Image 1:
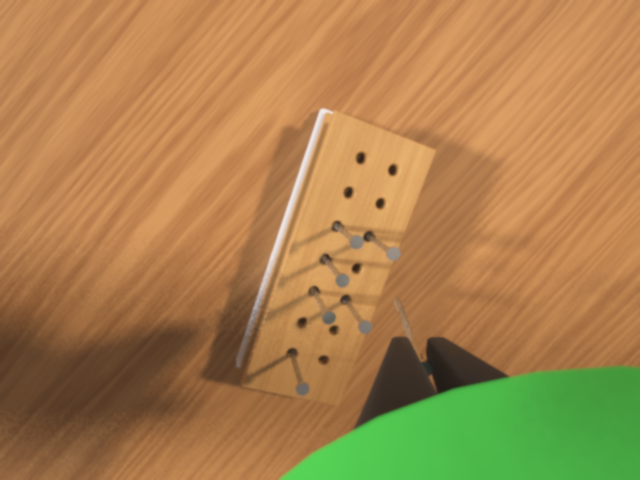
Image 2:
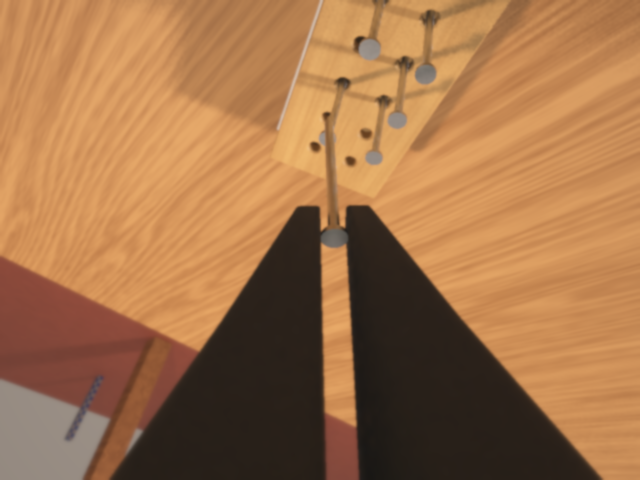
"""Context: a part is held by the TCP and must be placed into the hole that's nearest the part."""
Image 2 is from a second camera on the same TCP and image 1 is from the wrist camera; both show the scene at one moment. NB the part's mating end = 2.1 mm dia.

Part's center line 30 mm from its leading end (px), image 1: (415, 349)
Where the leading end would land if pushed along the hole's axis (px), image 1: (365, 267)
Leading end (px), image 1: (395, 296)
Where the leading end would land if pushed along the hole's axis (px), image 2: (349, 45)
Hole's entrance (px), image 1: (357, 269)
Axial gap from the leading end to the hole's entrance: 32.0 mm
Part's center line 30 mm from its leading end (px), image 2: (332, 205)
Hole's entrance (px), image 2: (360, 44)
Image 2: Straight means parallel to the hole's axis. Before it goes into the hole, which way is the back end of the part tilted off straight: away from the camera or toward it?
The back end is tilted 8° toward the camera.
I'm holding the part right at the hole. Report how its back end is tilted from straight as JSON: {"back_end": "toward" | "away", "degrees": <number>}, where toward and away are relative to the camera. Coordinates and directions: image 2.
{"back_end": "toward", "degrees": 8}
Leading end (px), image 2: (328, 116)
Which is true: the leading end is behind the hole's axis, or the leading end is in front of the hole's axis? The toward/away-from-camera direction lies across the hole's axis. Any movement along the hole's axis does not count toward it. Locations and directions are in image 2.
Behind
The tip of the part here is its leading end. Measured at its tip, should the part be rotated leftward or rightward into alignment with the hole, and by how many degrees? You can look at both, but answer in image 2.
Rightward, 10°
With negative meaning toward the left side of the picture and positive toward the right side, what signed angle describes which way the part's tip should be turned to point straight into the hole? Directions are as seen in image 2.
+10°
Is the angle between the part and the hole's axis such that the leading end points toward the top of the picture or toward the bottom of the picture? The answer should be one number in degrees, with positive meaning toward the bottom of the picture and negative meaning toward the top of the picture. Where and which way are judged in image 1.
-6
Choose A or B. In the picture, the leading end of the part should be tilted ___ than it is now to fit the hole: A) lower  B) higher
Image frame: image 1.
A
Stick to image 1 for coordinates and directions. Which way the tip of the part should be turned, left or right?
It should be turned to the left.
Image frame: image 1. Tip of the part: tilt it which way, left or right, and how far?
11° to the left
